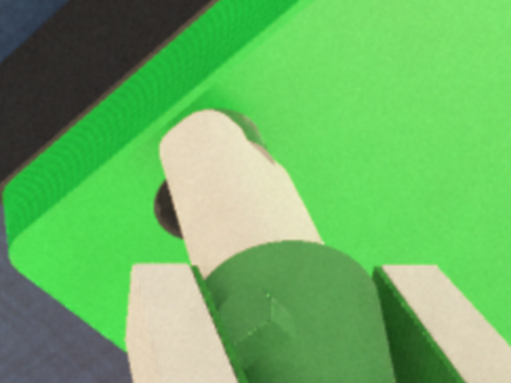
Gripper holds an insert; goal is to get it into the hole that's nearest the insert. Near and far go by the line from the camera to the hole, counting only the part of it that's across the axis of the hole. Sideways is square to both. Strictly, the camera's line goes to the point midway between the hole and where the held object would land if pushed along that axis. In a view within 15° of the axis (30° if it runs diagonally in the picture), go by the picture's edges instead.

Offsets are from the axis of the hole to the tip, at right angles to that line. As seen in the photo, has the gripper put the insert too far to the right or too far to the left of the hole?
It has put it too far to the right.
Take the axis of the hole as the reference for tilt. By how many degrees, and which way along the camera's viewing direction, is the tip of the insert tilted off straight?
3° away from the camera
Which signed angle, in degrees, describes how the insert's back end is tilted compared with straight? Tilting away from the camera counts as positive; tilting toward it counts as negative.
-3°
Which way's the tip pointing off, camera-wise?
Away from the camera.
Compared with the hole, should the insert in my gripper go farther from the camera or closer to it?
It should go farther from the camera.
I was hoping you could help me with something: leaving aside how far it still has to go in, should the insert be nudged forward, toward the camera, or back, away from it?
back
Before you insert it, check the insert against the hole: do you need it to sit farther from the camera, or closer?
Farther
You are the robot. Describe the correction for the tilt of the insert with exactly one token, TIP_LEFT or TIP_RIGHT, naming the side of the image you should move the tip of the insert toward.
TIP_LEFT
